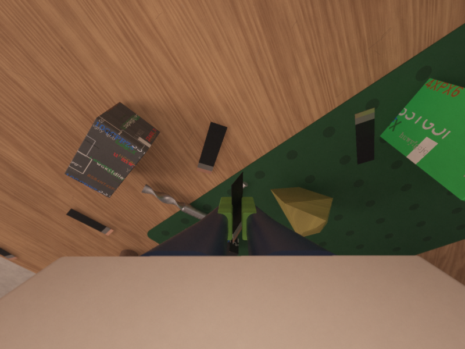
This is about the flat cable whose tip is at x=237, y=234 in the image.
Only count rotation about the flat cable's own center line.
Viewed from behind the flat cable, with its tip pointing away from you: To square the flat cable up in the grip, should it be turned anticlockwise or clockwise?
Anticlockwise
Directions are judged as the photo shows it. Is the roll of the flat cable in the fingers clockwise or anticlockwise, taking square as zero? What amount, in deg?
Clockwise, 27.3°
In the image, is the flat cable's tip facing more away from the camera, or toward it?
Away
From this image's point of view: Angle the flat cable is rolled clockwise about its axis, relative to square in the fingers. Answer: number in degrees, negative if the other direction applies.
+27.3
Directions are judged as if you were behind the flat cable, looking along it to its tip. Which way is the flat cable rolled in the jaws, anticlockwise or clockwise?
Clockwise
